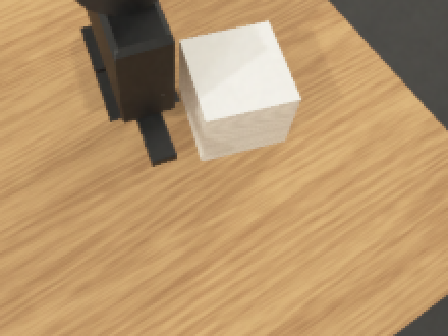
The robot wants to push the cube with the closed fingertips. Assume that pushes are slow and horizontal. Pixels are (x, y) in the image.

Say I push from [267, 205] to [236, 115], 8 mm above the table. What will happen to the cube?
It slides along with almost no turn.
